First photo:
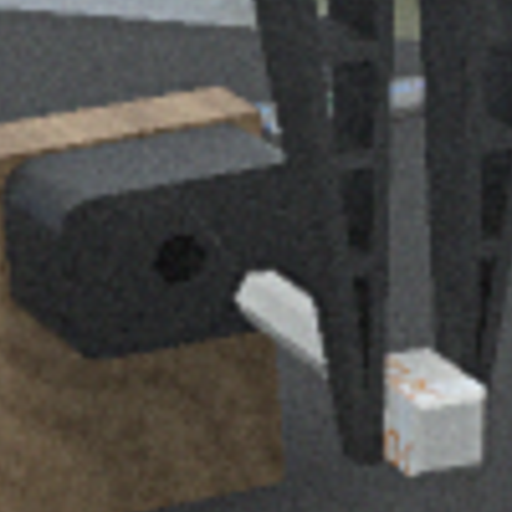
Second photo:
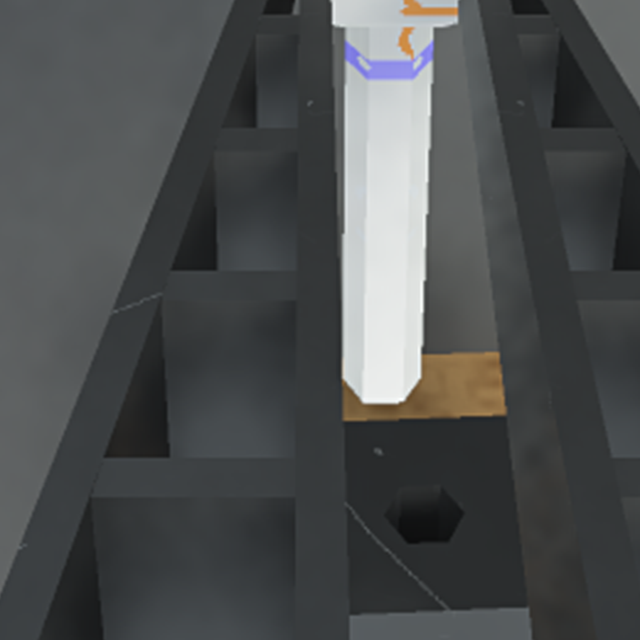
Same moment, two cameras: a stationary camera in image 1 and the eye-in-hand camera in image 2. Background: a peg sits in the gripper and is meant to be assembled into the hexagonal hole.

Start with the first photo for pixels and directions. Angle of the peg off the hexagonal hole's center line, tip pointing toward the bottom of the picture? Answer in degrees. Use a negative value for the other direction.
-2
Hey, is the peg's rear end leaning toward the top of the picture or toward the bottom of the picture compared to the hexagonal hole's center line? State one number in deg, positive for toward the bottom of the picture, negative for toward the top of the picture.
2
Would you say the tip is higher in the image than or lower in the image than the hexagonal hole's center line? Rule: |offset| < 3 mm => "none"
none
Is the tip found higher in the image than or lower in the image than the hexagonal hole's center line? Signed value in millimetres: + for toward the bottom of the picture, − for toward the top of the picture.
0.9
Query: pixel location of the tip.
[260, 295]
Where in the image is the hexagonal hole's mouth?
[179, 260]
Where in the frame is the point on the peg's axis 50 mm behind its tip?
[410, 405]
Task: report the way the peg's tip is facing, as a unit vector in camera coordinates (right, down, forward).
[-0.47, -0.28, 0.84]
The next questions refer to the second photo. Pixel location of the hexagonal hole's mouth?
[424, 514]
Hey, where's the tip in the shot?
[381, 377]
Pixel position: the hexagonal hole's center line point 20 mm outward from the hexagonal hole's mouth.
[431, 372]
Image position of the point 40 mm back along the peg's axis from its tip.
[389, 31]
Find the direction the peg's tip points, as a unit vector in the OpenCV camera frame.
[0.00, 0.88, 0.48]
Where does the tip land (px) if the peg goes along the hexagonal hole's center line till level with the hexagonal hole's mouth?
[377, 506]
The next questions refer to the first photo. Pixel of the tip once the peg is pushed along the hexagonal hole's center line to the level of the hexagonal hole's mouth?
[210, 262]
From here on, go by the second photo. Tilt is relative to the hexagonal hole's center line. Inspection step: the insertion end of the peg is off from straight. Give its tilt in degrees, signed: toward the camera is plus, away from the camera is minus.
2°
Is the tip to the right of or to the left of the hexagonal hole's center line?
Left
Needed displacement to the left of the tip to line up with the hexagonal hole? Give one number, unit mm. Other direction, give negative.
-4.8
